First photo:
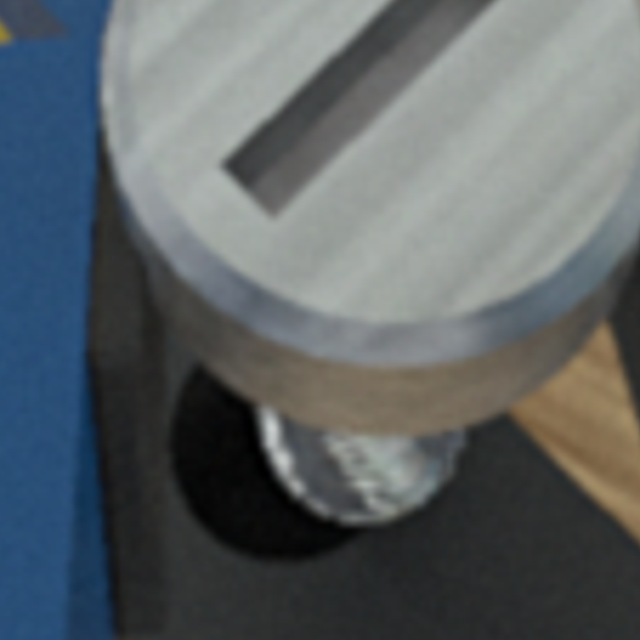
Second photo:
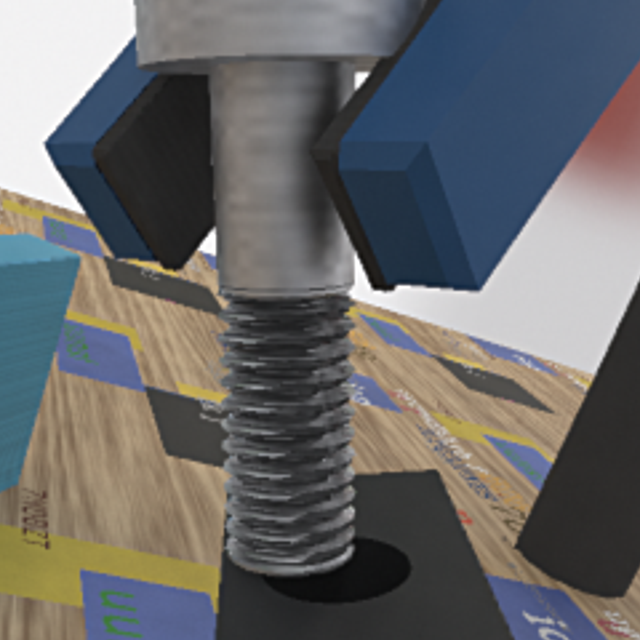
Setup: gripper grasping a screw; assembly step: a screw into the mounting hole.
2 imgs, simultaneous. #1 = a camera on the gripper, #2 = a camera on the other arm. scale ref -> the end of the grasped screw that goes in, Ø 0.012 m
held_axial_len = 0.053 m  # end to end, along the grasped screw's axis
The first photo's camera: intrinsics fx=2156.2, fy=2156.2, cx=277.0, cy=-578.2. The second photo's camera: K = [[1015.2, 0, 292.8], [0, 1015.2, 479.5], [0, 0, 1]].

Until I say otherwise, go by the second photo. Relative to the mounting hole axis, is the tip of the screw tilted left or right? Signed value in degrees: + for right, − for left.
-2.1

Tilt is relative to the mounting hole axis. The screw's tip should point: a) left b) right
b

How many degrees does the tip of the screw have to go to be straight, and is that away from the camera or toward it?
3.3°, away from the camera

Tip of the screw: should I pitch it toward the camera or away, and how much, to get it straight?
Away, 3.3°

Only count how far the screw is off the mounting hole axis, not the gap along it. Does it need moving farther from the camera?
No.

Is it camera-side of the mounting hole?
No.

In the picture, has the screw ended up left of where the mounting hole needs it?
Yes

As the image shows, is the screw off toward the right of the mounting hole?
No
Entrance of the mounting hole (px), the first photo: (283, 438)
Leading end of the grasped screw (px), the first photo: (361, 414)
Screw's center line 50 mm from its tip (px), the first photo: (386, 82)
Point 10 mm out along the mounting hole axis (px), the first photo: (280, 377)
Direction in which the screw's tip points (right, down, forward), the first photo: [0.01, 0.63, 0.78]
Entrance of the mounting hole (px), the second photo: (336, 567)
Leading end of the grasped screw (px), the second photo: (290, 553)
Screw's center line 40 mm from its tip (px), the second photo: (282, 89)
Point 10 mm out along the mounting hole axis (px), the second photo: (332, 463)
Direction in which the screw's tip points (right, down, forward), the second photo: [0.02, 0.95, 0.31]
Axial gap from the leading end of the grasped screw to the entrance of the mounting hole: 1 mm
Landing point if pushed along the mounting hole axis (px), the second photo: (291, 558)
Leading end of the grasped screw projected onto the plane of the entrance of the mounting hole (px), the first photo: (361, 417)

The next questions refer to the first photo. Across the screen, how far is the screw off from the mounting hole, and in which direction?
5 mm to the right
